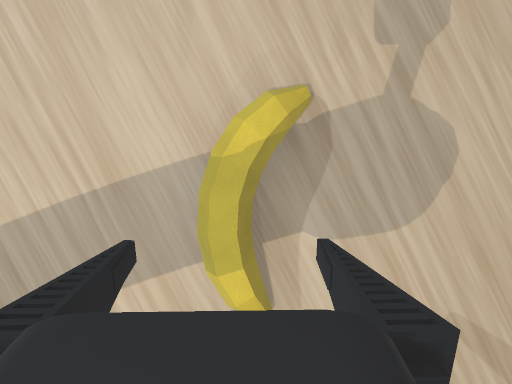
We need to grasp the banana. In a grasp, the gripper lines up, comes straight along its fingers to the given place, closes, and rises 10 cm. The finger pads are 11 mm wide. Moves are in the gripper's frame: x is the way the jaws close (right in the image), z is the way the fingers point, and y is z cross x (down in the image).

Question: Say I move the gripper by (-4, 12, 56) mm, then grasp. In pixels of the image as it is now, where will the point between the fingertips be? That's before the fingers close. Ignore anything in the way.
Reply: (226, 226)

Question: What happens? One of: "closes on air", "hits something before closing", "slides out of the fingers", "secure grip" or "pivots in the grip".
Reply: secure grip

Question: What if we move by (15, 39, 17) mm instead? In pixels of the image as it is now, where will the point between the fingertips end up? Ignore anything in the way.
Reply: (257, 299)

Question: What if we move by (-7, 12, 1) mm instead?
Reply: (213, 271)
